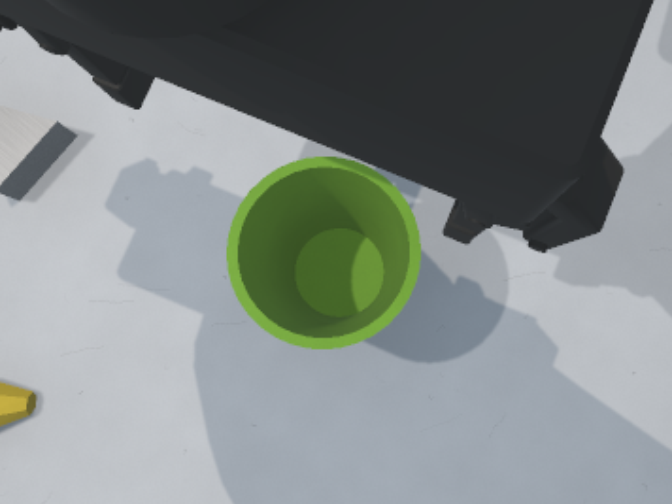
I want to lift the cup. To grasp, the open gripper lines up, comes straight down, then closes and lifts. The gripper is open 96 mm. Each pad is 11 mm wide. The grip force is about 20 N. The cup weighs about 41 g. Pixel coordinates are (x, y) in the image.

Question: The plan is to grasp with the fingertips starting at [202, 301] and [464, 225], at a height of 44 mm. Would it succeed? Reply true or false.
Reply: true
